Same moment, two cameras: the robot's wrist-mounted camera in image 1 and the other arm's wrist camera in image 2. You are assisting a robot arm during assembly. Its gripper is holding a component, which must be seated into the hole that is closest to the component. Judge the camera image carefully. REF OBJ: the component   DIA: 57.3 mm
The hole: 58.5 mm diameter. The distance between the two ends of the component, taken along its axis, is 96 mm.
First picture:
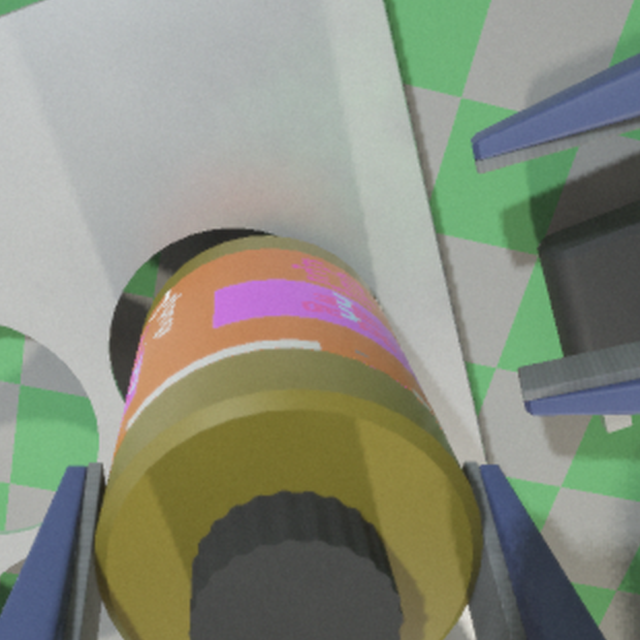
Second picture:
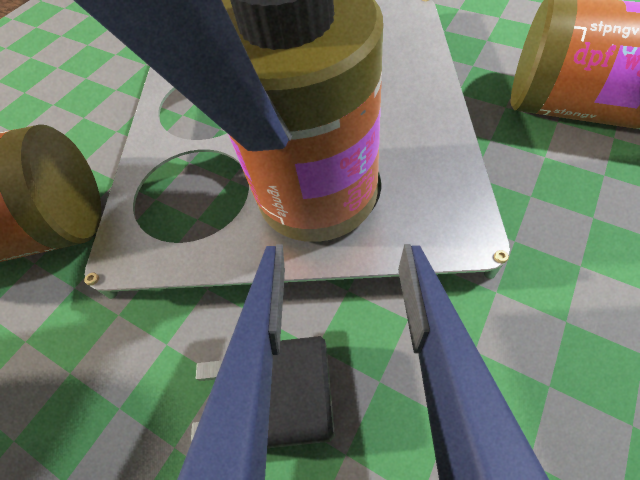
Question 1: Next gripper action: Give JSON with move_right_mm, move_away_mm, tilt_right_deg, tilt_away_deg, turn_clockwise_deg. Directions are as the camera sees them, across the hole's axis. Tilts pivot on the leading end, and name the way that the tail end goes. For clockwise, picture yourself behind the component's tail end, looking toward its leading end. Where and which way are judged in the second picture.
{"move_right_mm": 2.7, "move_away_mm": 6.6, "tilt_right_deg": 1, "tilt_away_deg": 0, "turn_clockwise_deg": 0}
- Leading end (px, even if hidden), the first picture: [264, 356]
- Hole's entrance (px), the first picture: [233, 353]
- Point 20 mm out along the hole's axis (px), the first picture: [233, 386]
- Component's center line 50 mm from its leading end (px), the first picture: [276, 461]
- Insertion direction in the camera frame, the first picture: [-0.02, -0.46, 0.89]
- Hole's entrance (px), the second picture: [321, 184]
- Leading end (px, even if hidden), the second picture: [317, 192]
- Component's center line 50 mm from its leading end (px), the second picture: [302, 110]
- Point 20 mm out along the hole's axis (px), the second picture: [318, 156]
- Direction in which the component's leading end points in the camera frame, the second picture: [0.09, 0.51, 0.86]
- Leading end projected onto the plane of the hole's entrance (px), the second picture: [317, 195]
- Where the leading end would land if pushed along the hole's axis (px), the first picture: [264, 353]
